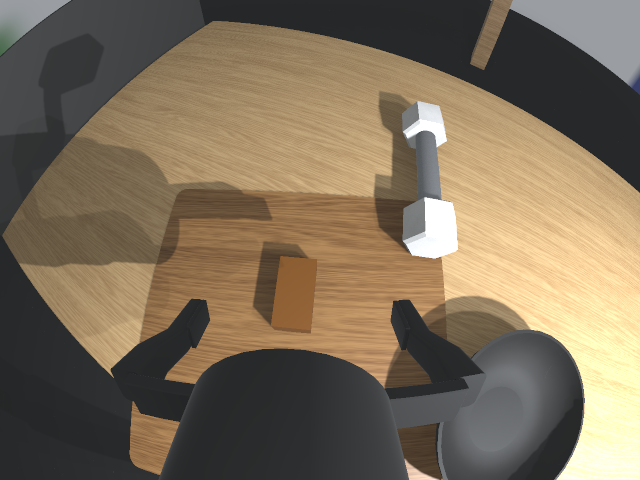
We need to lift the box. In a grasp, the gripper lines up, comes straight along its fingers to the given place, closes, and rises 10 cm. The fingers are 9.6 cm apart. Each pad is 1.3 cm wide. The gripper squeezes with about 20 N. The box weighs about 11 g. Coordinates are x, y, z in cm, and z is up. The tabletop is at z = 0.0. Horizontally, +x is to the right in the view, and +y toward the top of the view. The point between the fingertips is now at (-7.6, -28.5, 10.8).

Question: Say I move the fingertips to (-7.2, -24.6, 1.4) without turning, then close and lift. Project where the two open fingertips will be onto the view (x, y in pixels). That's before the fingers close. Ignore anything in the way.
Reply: (254, 289) and (366, 289)

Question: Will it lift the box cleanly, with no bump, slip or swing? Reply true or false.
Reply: true

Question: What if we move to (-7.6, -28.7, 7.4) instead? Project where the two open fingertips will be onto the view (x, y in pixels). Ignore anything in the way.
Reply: (226, 323) and (378, 324)

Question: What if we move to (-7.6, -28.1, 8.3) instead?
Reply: (222, 312) and (381, 313)
